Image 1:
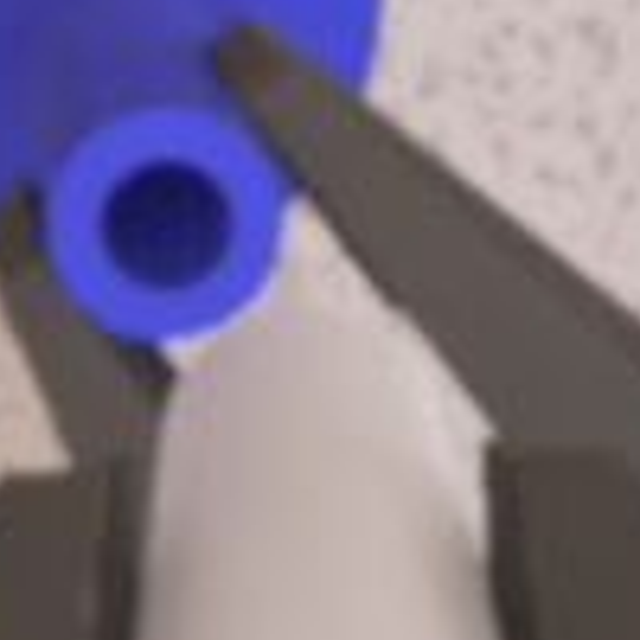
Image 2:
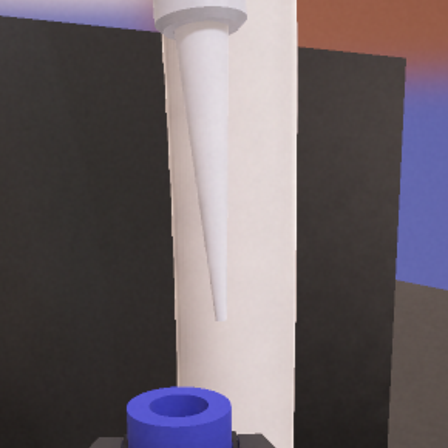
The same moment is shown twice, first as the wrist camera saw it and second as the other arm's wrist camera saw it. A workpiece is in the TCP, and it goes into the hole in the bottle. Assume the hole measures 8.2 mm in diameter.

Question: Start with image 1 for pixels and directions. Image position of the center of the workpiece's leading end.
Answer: (294, 260)
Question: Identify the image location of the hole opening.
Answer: (166, 225)
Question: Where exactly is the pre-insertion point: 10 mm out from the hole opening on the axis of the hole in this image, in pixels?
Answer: (179, 273)
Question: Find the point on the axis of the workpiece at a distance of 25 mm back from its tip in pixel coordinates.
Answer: (300, 368)
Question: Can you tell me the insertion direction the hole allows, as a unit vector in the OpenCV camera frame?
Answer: [-0.06, -0.08, 0.99]
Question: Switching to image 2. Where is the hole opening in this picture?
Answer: (178, 405)
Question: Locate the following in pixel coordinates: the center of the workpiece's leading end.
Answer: (221, 320)
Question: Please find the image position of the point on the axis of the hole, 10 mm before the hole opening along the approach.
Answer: (176, 334)
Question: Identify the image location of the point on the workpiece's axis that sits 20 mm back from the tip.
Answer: (210, 167)
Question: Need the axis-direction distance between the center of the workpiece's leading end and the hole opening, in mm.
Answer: 12.5 mm
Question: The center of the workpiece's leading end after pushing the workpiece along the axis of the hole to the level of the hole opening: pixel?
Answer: (223, 411)
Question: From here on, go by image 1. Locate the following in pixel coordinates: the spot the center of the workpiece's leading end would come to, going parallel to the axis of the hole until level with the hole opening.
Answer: (270, 201)
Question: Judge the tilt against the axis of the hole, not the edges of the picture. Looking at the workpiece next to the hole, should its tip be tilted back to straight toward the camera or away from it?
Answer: Its tip should be tilted back toward the camera.
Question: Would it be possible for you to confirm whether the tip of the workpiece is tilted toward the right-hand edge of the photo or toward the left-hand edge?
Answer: It is tilted toward the right-hand edge.
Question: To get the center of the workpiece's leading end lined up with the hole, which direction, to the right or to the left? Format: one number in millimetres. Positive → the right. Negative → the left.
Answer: -6.5
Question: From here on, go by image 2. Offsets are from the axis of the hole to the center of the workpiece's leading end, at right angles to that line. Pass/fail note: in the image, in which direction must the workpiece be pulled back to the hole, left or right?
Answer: Left
